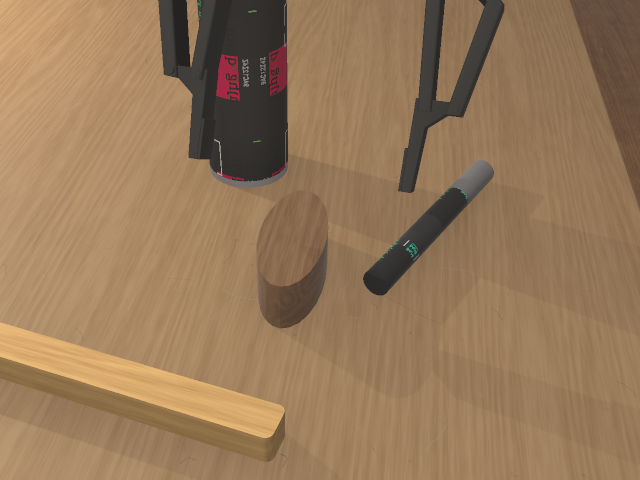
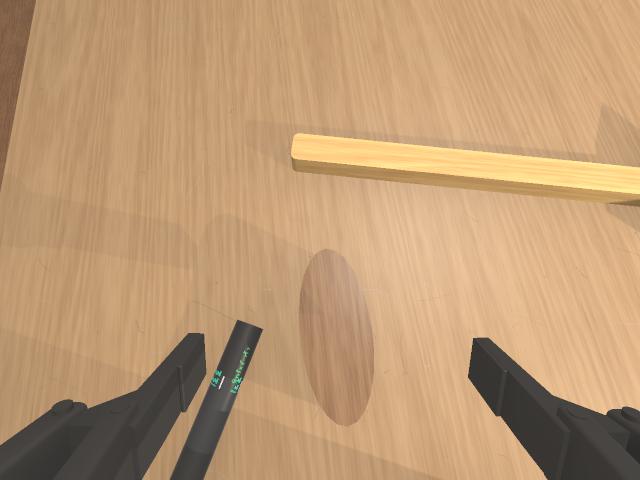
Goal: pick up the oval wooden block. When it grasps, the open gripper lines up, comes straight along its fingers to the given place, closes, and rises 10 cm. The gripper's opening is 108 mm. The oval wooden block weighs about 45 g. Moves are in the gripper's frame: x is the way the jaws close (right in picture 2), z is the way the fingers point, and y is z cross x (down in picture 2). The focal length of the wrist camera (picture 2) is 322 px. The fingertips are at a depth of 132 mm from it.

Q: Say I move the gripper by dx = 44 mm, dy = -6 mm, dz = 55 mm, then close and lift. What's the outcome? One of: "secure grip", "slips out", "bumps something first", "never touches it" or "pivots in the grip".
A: bumps something first
